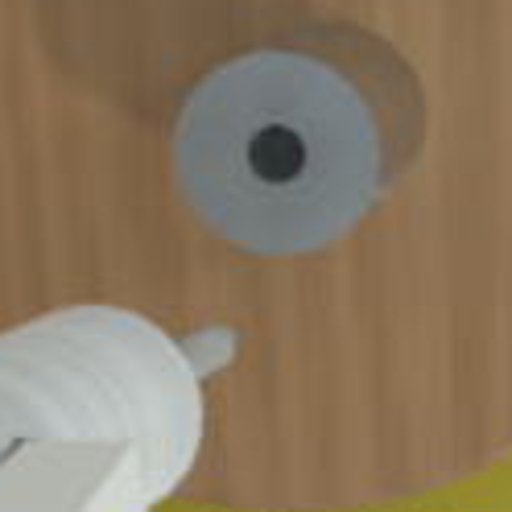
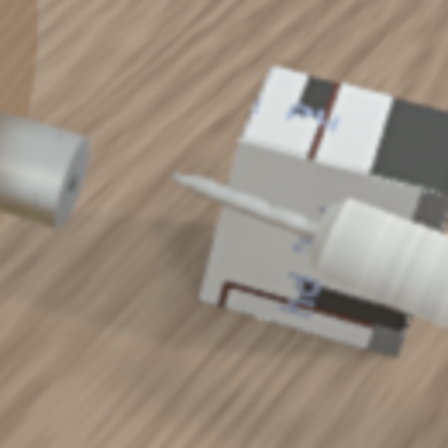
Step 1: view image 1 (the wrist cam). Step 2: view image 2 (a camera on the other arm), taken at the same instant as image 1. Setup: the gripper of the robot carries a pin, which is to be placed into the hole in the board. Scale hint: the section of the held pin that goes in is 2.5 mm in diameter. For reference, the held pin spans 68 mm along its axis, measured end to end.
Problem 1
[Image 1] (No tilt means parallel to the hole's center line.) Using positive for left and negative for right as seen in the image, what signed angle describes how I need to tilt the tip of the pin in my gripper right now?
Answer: 2.0°
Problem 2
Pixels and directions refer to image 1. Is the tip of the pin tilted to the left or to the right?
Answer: The tip is tilted to the right.
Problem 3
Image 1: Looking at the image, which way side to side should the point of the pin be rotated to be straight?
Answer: Left
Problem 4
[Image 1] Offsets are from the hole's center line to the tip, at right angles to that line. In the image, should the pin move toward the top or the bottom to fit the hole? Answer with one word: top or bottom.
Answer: top
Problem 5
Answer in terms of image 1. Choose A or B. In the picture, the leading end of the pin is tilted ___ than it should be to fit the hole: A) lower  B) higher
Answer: A
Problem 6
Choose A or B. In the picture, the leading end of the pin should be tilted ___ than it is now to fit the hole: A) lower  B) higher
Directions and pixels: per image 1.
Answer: B
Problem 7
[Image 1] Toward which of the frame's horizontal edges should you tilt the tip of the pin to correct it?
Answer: Toward the top edge
